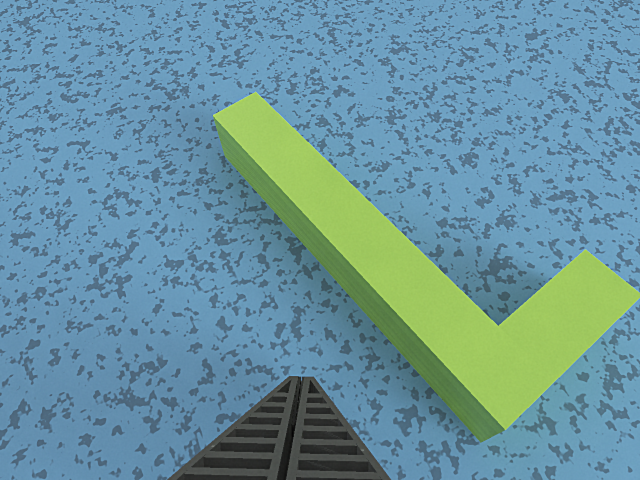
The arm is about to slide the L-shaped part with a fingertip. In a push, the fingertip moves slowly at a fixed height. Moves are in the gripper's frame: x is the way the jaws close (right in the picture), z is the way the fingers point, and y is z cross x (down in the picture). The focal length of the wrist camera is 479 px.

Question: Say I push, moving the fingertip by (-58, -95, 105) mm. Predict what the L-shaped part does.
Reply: It slides along with almost no turn.

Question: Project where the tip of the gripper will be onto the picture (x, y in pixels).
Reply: (189, 67)

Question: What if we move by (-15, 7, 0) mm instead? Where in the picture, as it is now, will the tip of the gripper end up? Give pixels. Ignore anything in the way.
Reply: (251, 407)

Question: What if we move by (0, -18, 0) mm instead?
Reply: (300, 336)
